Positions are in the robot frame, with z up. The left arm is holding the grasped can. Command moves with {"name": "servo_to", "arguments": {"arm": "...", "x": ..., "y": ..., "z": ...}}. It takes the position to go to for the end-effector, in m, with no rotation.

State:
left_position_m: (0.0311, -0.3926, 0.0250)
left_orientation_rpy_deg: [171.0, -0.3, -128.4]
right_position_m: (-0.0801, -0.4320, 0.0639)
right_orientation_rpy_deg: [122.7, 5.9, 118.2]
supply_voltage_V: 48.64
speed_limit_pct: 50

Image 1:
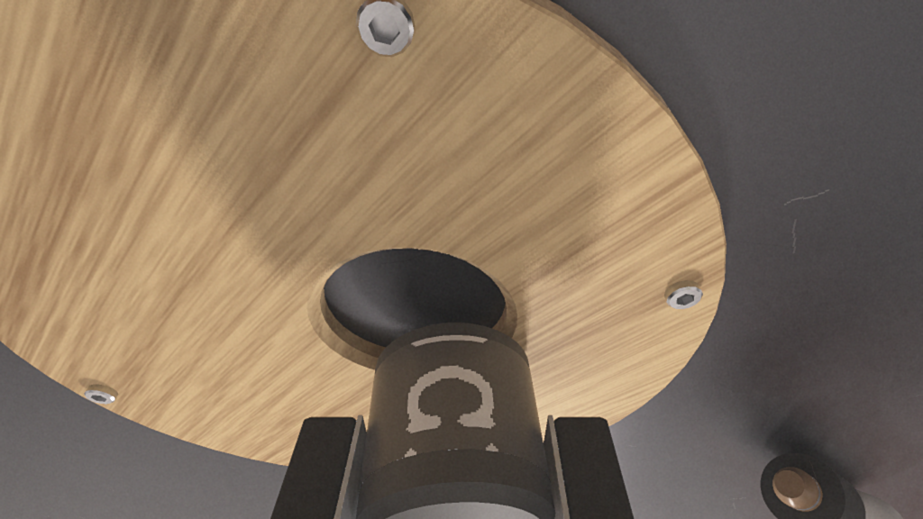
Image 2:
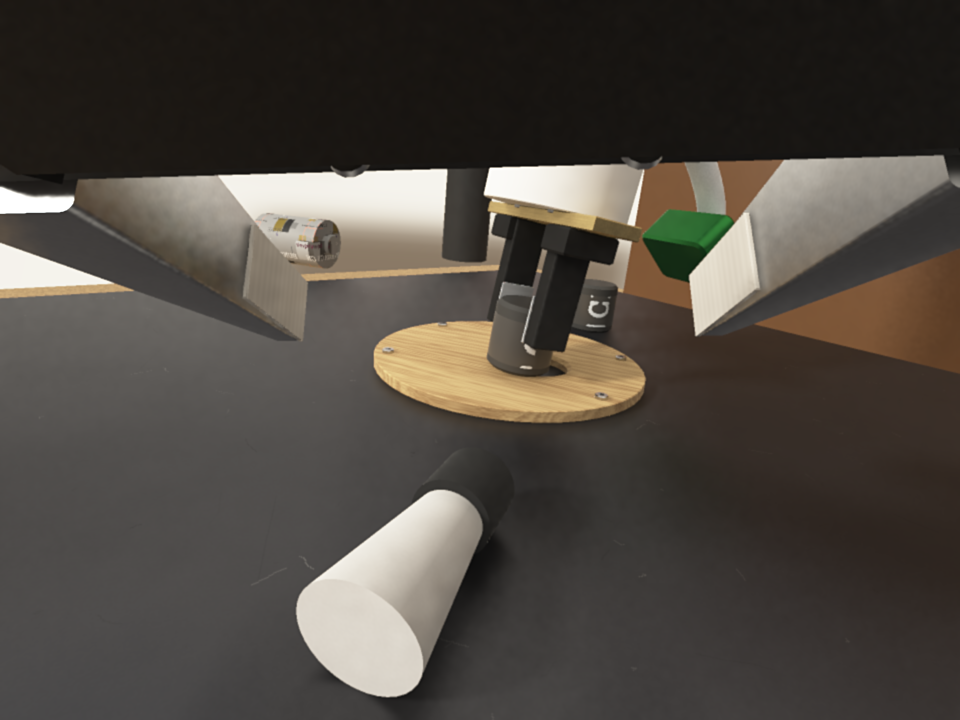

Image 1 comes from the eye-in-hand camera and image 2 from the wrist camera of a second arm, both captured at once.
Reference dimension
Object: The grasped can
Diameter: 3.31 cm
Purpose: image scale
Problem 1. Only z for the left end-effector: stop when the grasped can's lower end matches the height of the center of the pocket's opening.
{"name": "servo_to", "arguments": {"arm": "left", "x": 0.0311, "y": -0.3926, "z": 0.0233}}
